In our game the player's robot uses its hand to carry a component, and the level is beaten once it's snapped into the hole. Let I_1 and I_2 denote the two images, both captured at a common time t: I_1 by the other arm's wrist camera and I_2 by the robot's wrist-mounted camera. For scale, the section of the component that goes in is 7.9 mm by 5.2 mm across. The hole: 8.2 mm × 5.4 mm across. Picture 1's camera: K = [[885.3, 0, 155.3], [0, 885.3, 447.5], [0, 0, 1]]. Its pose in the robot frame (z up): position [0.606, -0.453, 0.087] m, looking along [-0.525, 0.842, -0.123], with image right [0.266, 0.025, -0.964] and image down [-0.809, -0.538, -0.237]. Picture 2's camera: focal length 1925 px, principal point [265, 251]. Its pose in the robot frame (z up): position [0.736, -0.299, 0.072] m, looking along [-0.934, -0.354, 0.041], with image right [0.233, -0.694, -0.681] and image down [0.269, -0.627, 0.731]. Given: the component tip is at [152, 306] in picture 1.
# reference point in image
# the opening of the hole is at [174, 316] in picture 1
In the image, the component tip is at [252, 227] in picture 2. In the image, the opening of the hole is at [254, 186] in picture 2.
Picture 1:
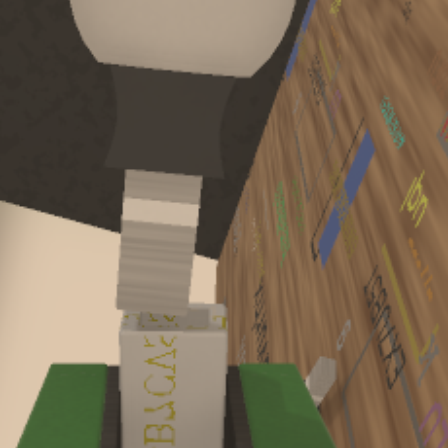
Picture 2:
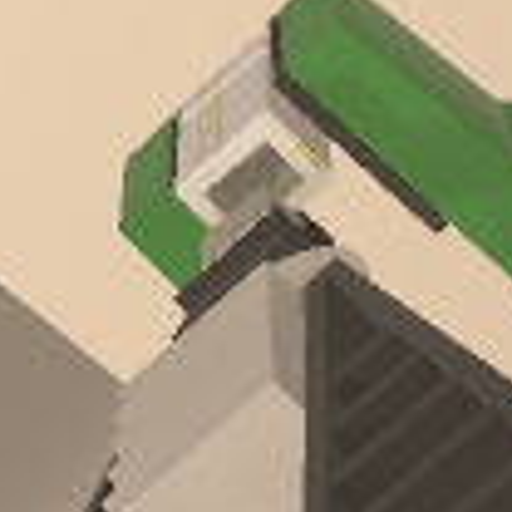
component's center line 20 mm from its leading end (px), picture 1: [169, 119]
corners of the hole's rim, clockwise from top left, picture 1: [140, 307], [209, 308], [209, 326], [137, 325]
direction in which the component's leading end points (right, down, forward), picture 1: [-0.09, 0.90, 0.43]
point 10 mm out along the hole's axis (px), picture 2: [255, 230]
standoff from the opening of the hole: 0.0021 m
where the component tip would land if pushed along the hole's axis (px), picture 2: [251, 218]
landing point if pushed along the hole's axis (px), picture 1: [152, 323]
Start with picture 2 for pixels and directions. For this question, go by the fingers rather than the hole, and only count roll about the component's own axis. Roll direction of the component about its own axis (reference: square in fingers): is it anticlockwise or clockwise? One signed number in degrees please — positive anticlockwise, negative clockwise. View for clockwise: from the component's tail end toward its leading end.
0
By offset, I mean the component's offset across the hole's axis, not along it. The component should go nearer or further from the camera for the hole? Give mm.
Nearer, 3.4 mm.
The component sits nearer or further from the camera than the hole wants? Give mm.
Further, 3.4 mm.
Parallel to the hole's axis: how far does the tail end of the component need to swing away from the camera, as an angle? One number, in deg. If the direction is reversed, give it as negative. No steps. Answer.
7
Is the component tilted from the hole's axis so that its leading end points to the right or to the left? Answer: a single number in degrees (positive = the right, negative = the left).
0
